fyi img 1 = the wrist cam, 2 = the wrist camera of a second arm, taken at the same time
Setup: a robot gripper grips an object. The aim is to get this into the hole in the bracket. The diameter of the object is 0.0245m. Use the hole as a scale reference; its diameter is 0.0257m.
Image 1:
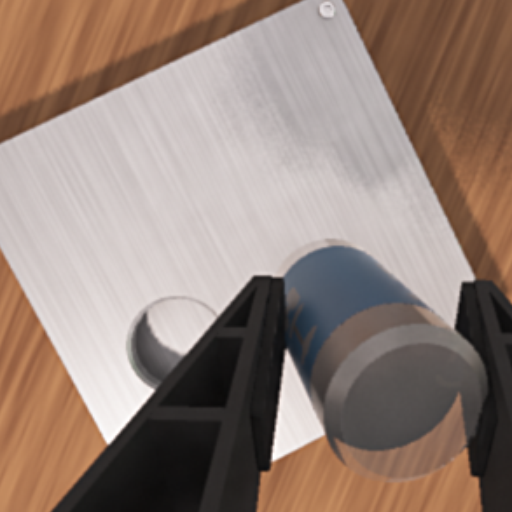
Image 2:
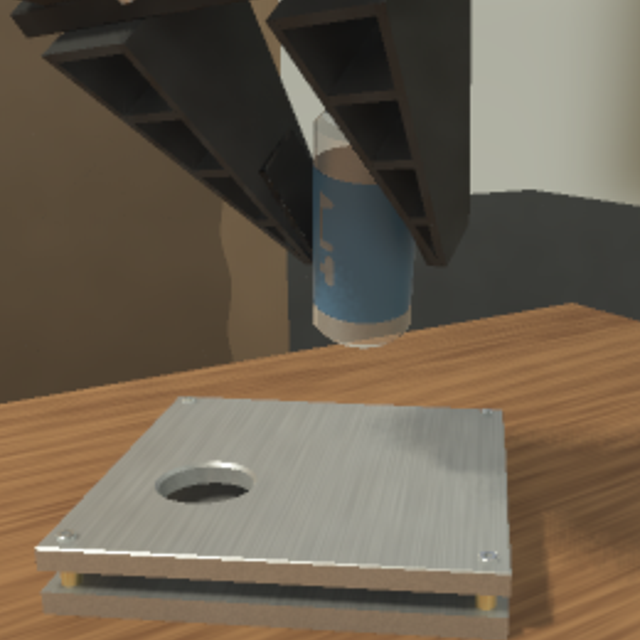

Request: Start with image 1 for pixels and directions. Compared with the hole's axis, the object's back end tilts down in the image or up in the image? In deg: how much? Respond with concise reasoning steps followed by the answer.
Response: Leading end at (325, 292)
50 mm back along its center line: (404, 400)
If it were straight, that would be at (346, 334)
The difference has a component of 70.8 px down in the image
At about 7.05 px/mm, that's 70.8 / 7.05 = 10.0 mm
Its back end leans asin(10.0 / 50) = 12° that way, so its leading end points up in the image
Answer: 12° down
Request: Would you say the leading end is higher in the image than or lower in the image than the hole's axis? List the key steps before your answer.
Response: Leading end at (325, 292), hole at (177, 345)
Gap along the axis ≈ 45.4 mm
Pushed straight in, it lands at (316, 273)
Its miss has a component of 70.2 px up in the image
Scale that way ≈ 3.57 px/mm
Offset = 70.2 / 3.57 = 19.7 mm
Answer: Higher
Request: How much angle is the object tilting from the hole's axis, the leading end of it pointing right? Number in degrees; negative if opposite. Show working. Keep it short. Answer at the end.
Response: Leading end at (325, 292)
50 mm back along its center line: (404, 400)
If it were straight, that would be at (346, 334)
The difference has a component of 60.5 px right
At about 7.11 px/mm, that's 60.5 / 7.11 = 8.5 mm
Its back end leans asin(8.5 / 50) = 10° that way, so its leading end points left
Answer: -10
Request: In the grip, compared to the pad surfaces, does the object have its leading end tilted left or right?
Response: Left
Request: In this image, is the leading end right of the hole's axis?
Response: Yes
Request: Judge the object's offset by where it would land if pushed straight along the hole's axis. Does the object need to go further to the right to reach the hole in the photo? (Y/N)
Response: N
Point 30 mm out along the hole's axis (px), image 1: (156, 370)
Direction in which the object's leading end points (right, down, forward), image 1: [-0.25, -0.26, 0.93]
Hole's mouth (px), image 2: (206, 481)
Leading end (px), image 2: (361, 327)
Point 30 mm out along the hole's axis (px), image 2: (199, 378)
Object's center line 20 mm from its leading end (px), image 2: (363, 255)
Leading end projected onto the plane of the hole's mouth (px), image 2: (361, 488)
